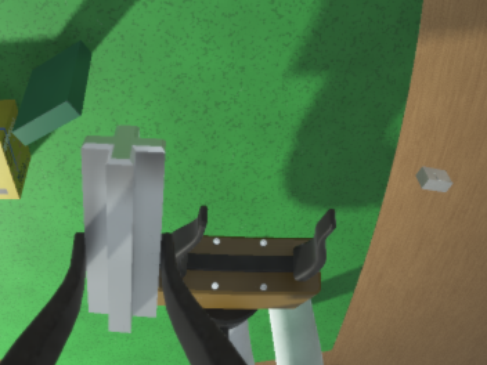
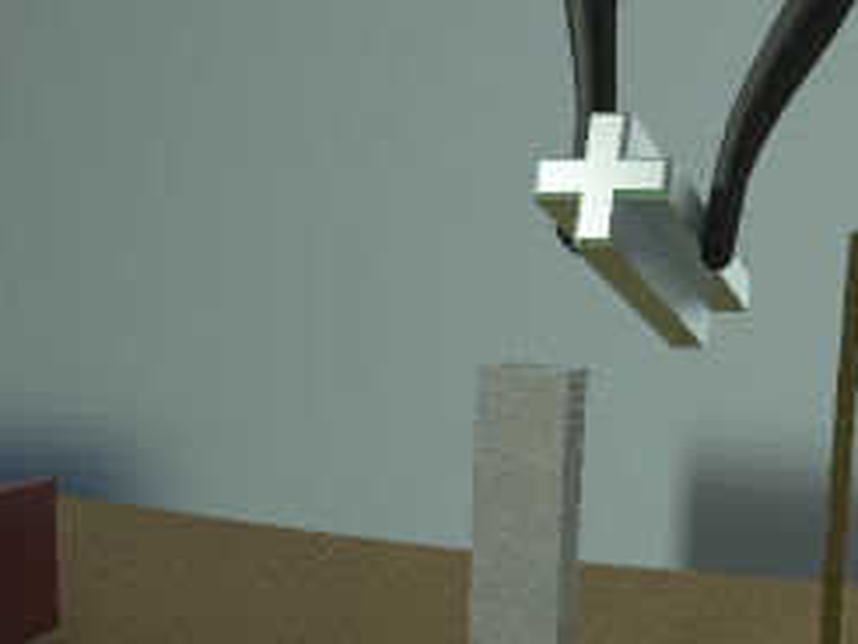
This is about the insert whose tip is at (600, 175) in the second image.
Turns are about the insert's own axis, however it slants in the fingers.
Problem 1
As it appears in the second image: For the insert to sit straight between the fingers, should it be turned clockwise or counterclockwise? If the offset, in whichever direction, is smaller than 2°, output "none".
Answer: clockwise
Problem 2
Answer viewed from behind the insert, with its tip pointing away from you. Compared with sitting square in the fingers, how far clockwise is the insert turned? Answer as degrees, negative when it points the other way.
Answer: 6
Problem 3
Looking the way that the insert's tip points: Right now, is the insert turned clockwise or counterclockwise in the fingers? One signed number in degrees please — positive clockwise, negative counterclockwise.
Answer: 6
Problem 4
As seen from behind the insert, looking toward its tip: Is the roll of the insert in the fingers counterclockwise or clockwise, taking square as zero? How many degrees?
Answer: clockwise, 6°
